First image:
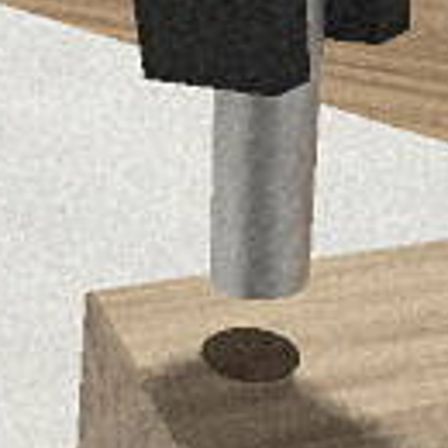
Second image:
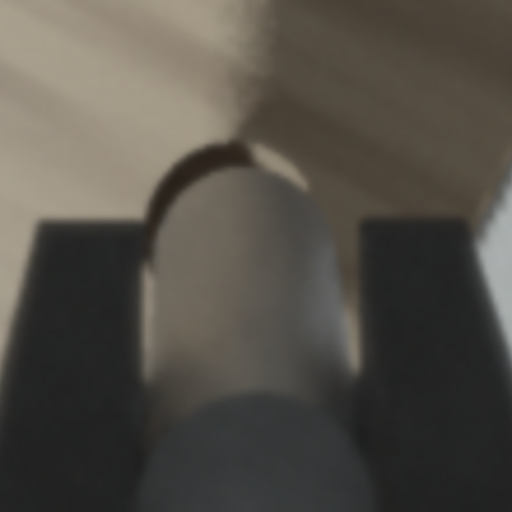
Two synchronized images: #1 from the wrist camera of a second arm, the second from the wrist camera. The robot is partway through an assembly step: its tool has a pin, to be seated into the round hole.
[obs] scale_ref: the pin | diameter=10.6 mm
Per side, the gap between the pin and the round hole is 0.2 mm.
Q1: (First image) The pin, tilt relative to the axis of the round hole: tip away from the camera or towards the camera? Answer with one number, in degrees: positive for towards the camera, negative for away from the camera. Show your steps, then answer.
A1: If it were straight, the pin would be seen about 59° from end-on
It's seen about 63° from end-on
Its rear end leans 63 - 59 = 4° away from the camera, so its tip points towards the camera
Final answer: 4
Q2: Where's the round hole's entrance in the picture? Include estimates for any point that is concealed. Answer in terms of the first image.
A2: [250, 354]
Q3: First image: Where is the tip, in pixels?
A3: [259, 276]
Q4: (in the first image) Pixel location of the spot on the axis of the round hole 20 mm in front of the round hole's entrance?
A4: [271, 191]
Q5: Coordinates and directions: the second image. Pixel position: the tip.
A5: [245, 261]
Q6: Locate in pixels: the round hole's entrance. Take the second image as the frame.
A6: [230, 234]
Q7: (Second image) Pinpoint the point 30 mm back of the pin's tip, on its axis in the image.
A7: [252, 448]
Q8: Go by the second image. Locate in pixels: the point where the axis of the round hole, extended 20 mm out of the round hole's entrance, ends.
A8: [235, 301]
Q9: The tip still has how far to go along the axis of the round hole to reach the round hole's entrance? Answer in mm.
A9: 10.4 mm
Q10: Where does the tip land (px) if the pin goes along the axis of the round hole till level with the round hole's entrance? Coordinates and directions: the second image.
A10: [242, 228]
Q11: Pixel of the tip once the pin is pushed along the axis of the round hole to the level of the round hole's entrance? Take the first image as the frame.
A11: [248, 358]
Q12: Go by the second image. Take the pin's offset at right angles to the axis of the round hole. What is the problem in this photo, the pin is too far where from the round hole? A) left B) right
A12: B
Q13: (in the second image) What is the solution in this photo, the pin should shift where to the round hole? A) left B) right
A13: A
